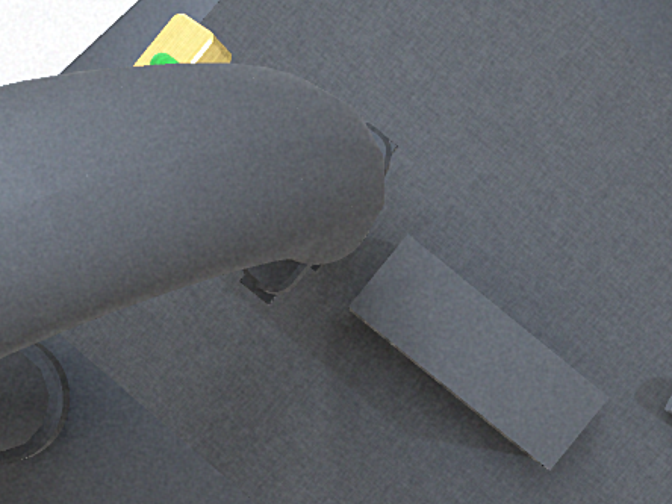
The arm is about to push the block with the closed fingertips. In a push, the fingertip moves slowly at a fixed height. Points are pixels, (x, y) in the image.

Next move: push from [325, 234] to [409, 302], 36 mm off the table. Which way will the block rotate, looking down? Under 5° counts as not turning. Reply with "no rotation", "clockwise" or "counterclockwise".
no rotation
